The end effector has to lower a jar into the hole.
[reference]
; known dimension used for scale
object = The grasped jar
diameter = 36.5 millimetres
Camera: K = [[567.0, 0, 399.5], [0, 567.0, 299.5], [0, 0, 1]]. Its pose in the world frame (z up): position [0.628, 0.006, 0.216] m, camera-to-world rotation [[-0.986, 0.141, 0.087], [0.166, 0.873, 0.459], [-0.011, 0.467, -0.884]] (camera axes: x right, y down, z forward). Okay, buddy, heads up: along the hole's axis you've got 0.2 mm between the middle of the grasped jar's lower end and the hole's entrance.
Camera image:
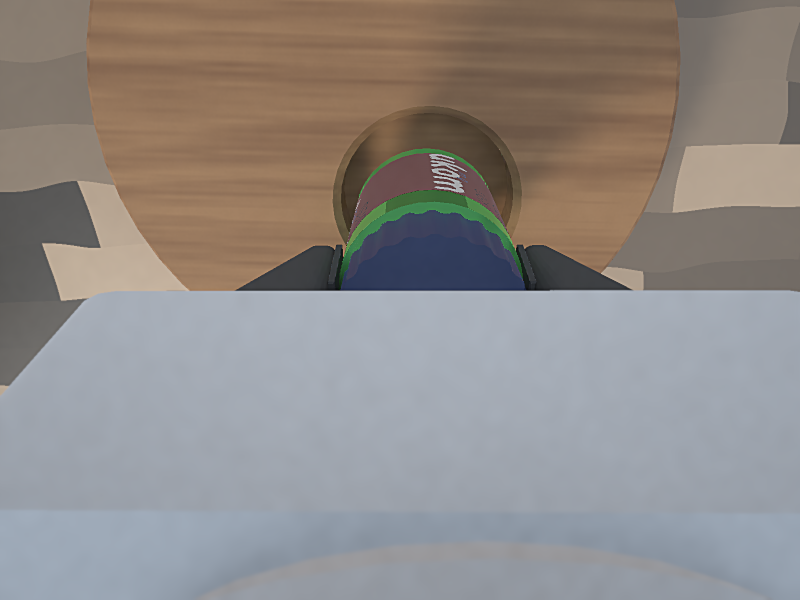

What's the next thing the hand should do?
It's lined up and straight, so guide it straight in.
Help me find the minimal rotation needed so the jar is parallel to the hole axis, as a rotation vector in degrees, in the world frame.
[0, 0, 0]
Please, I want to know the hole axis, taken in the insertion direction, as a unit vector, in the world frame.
[0.00, 0.00, -1.00]
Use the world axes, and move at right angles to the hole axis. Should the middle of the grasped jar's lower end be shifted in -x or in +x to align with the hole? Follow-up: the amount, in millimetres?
-x, 1.1 mm
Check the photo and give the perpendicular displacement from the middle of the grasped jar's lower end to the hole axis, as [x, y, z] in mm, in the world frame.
[-1.1, -2.8, 0.0]
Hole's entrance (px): [426, 204]
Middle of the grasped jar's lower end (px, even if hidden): [424, 215]
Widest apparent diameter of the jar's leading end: 121 px
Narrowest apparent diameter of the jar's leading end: 114 px
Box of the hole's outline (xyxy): [340, 115, 514, 281]
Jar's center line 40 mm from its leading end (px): [429, 279]
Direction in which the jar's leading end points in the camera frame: [0.01, -0.46, 0.89]
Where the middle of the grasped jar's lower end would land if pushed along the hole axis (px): [424, 214]
